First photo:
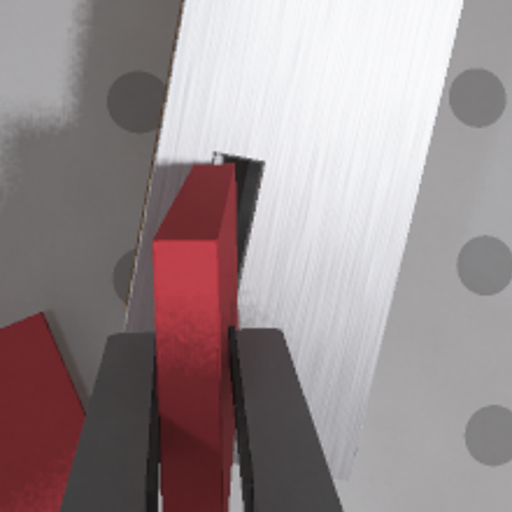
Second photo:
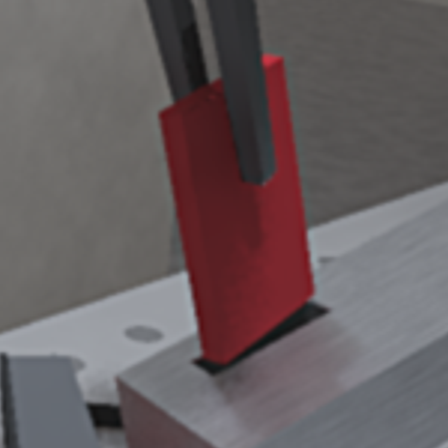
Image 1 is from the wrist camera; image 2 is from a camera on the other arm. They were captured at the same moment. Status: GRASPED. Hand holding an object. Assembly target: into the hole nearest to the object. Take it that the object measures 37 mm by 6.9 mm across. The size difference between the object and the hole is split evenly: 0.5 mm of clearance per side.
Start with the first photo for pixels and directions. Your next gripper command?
Tilt the object's back end 4° to the right, pivoting on its tip. Roll it 12° clockwise, as seen from its back end. Then guide it straight in.
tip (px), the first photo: (217, 271)
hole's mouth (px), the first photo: (217, 266)
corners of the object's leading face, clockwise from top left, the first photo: (194, 163), (235, 163), (239, 374), (199, 374)
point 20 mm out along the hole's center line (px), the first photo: (221, 298)
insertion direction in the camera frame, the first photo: [-0.09, -0.22, 0.97]
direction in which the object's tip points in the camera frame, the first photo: [-0.02, -0.20, 0.98]
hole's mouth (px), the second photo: (262, 335)
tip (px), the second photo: (260, 325)
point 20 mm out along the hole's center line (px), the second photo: (255, 266)
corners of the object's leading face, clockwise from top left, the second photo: (202, 358), (293, 289), (315, 295), (224, 365)
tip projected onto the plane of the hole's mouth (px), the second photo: (261, 335)
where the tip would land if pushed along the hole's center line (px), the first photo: (216, 267)
